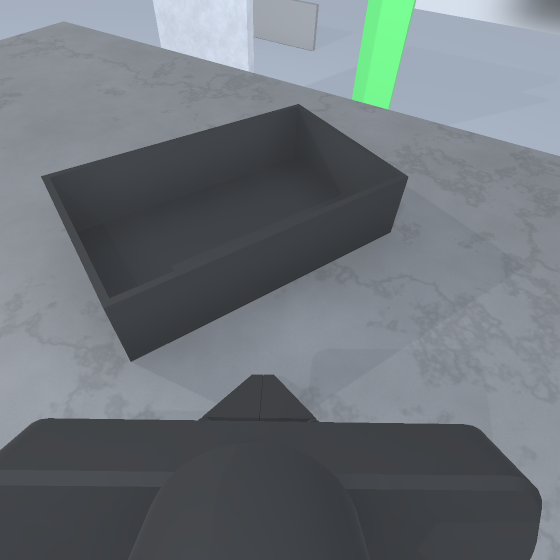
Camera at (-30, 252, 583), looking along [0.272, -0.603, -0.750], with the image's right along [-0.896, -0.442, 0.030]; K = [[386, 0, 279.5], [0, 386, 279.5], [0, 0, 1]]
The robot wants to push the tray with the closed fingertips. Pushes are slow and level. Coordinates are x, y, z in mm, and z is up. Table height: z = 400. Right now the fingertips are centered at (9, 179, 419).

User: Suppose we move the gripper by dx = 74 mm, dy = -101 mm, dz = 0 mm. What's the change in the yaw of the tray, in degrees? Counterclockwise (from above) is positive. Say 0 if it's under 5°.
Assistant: 0

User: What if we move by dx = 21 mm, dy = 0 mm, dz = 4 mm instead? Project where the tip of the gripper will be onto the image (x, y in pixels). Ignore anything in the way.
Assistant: (223, 357)

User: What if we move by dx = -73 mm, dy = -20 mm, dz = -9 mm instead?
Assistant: (424, 421)

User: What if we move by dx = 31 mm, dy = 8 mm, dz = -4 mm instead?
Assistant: (197, 370)
